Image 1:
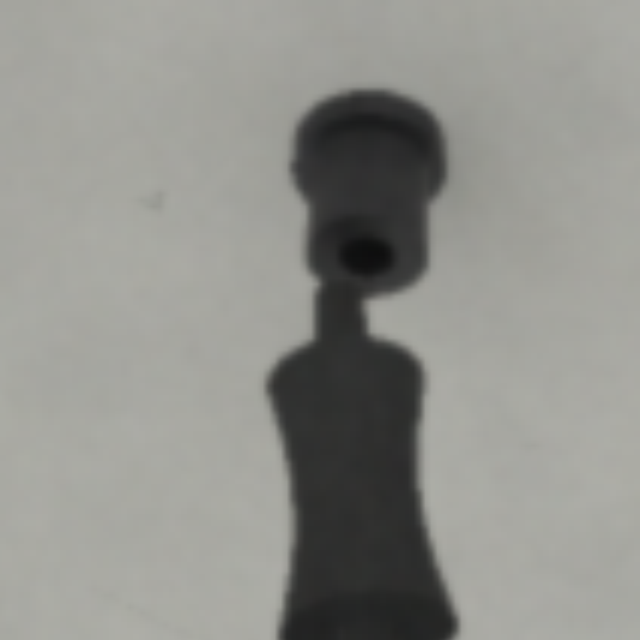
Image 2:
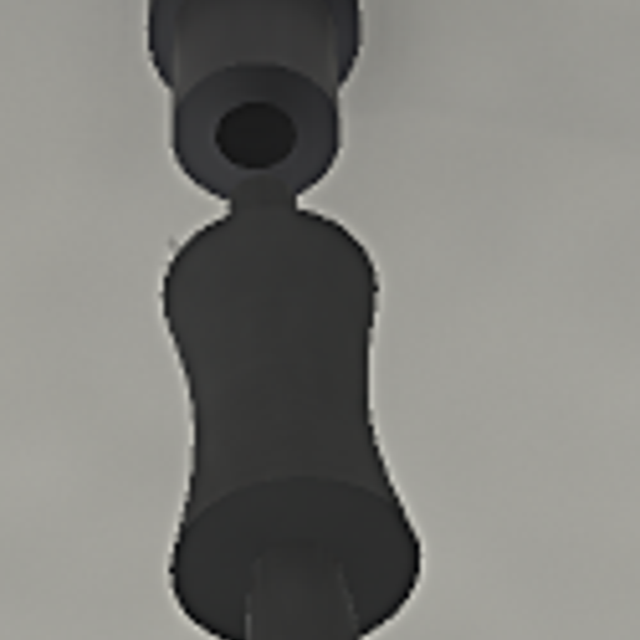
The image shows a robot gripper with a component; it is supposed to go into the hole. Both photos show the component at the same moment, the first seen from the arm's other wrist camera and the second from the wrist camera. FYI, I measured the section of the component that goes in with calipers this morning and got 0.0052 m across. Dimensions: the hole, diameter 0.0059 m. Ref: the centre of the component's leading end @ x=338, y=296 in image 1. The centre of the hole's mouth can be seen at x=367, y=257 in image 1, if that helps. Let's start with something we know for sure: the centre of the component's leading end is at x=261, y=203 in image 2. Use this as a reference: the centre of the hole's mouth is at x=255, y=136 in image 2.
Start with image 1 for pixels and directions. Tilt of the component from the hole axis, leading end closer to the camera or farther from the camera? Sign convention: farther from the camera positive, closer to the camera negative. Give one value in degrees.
1
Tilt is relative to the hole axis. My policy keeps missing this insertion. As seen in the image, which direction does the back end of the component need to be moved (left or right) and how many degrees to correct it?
Left, 5 degrees
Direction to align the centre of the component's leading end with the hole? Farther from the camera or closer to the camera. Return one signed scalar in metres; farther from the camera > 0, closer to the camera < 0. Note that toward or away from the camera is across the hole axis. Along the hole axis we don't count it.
-0.002
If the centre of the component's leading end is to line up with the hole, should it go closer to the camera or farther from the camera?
closer
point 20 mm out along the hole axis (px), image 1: x=364, y=420
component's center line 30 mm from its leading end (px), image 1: x=361, y=555
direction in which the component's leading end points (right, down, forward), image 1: [-0.09, -0.68, 0.73]
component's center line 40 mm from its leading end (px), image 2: x=298, y=597
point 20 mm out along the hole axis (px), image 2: x=259, y=324
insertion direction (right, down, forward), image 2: [-0.02, -0.79, 0.62]
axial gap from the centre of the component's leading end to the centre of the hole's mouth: 0.003 m
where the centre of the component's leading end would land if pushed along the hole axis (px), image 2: x=260, y=176
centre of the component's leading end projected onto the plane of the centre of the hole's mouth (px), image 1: x=339, y=273
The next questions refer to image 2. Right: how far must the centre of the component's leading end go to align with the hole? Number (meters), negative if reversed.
0.000
